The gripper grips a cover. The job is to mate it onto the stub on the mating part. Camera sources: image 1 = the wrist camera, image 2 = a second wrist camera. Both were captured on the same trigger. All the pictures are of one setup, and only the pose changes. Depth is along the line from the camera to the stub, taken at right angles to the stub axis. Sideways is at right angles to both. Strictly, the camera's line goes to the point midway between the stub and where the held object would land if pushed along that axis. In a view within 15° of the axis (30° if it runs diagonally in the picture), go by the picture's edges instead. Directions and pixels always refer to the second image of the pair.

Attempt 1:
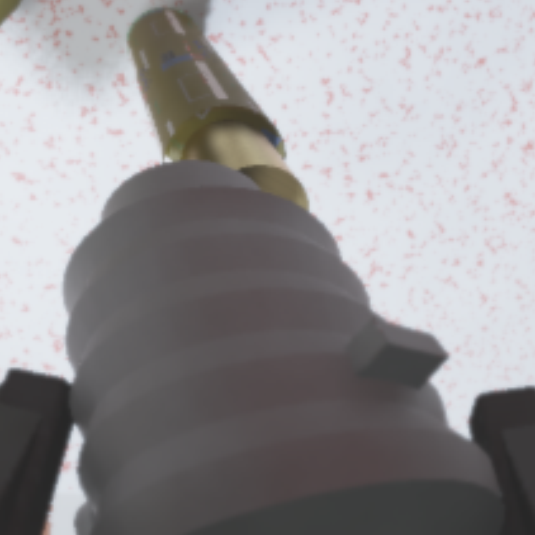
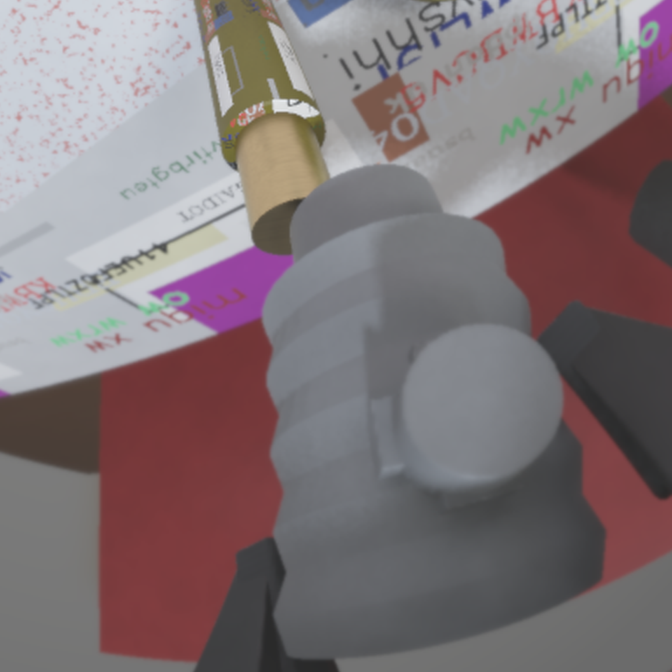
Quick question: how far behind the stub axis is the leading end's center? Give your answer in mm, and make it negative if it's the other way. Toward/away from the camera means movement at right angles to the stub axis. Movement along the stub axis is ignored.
-4.1
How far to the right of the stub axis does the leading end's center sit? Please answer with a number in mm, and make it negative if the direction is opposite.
12.0
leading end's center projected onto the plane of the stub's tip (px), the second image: (354, 195)

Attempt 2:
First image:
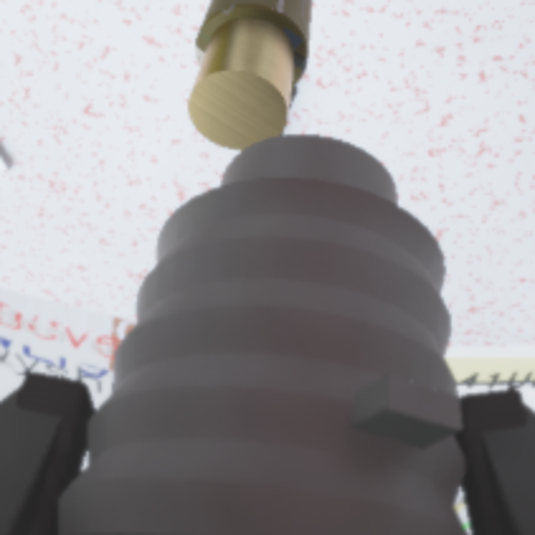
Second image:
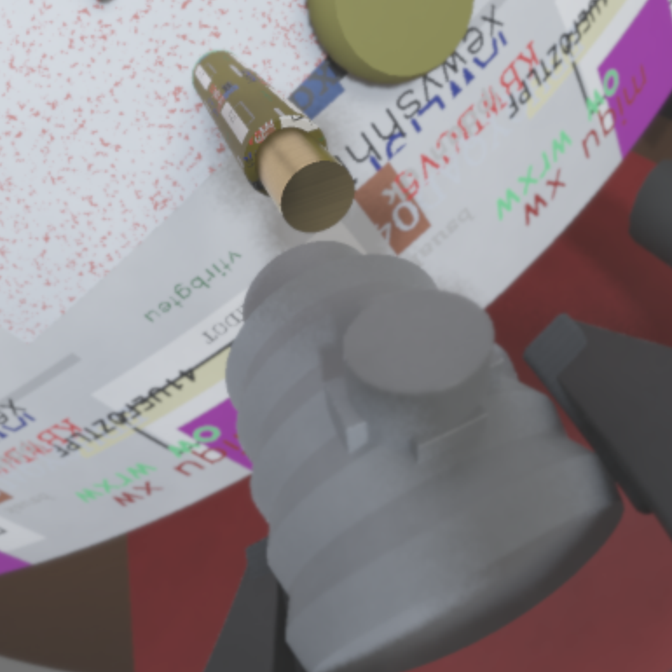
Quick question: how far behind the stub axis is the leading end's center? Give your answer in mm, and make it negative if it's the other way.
3.1
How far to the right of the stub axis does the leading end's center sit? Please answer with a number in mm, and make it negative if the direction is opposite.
-13.2
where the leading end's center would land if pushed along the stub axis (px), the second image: (276, 239)
